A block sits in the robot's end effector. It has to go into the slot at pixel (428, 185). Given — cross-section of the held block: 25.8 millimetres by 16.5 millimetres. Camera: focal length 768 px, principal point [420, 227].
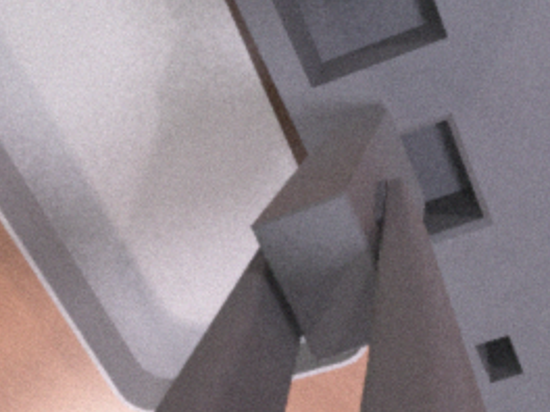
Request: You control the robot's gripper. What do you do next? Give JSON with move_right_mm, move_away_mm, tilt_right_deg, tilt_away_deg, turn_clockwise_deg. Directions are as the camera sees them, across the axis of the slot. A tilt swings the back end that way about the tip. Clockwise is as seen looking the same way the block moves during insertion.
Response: {"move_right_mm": 13.9, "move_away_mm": 9.7, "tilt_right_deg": 3, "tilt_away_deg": 9, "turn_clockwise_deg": 1}
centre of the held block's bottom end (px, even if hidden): [377, 165]
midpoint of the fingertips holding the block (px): [351, 224]
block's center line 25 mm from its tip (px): [366, 191]
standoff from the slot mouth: 10.1 mm
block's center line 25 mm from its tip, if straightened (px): [372, 207]
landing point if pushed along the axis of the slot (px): [379, 150]
